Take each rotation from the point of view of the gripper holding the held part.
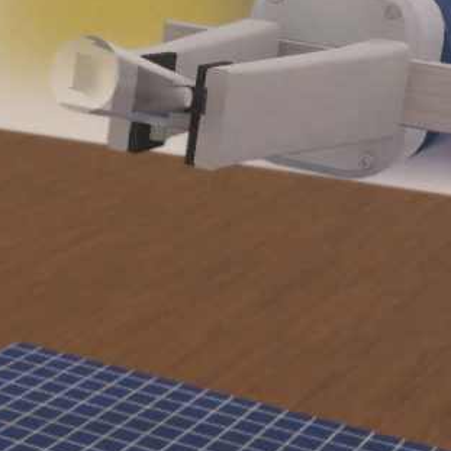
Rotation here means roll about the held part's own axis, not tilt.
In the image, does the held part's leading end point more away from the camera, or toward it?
toward
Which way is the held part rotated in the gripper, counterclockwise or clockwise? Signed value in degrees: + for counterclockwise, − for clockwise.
-6
